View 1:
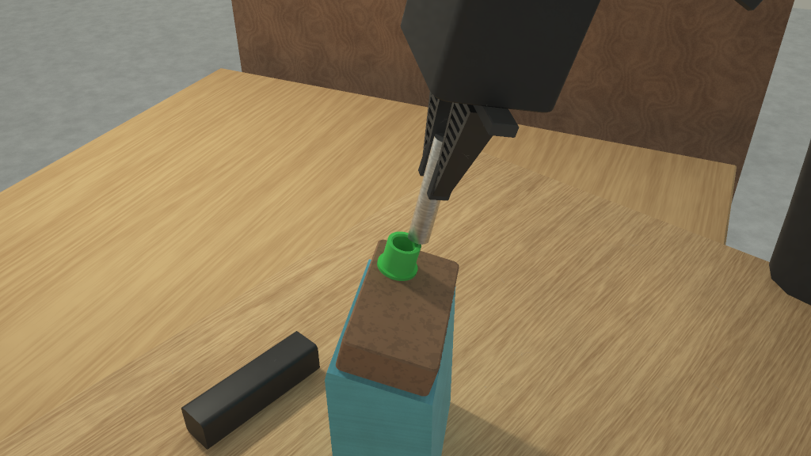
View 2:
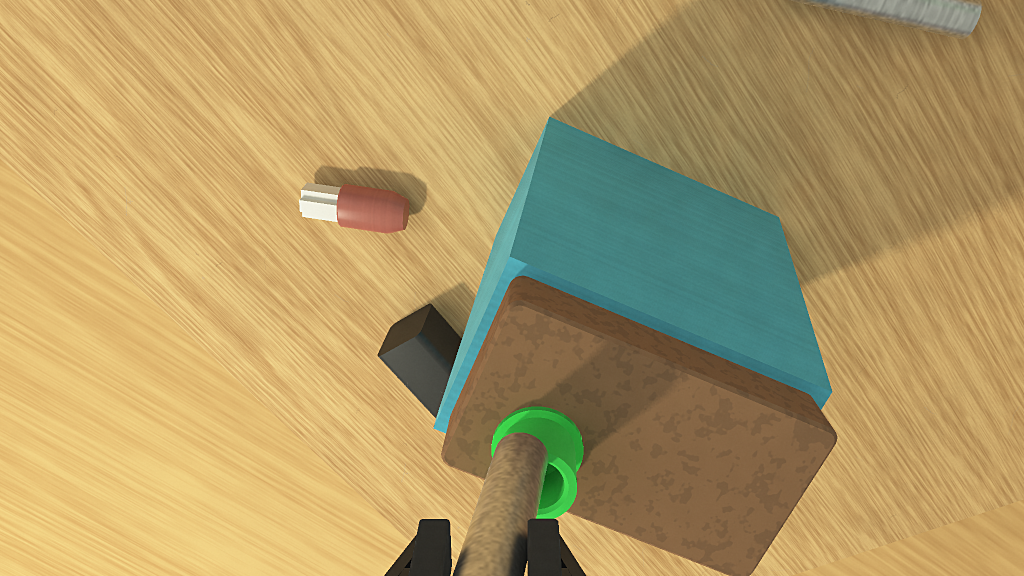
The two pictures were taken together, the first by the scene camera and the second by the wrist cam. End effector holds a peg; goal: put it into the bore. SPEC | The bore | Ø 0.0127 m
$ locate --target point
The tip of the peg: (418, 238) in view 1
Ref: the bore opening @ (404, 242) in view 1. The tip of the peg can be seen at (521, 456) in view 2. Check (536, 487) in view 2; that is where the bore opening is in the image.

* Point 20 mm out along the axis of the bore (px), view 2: (534, 543)
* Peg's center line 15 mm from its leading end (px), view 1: (424, 214)
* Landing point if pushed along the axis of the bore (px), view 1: (418, 239)

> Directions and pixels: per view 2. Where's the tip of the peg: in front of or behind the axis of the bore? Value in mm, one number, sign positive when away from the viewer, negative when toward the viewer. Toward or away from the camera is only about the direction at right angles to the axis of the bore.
-8.2

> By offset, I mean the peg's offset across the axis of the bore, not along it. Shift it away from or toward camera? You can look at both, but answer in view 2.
Away

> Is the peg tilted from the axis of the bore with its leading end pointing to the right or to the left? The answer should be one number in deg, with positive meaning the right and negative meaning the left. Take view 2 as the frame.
6

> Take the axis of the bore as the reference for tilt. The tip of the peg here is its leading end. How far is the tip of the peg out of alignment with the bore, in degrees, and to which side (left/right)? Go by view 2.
6 degrees, right
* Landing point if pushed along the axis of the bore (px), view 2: (521, 454)
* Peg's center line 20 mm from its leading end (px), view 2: (507, 508)

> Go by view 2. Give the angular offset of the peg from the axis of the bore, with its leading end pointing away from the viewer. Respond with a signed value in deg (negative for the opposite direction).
0

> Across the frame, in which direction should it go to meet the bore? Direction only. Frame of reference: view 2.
right

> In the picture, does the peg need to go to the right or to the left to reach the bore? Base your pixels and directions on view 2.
It needs to go to the right.
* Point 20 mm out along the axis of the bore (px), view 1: (413, 212)
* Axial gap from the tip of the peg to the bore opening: 0.8 mm

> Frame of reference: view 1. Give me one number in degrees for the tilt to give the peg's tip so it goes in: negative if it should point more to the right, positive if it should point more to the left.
+2°

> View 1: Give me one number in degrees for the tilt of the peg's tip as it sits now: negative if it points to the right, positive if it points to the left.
-2°
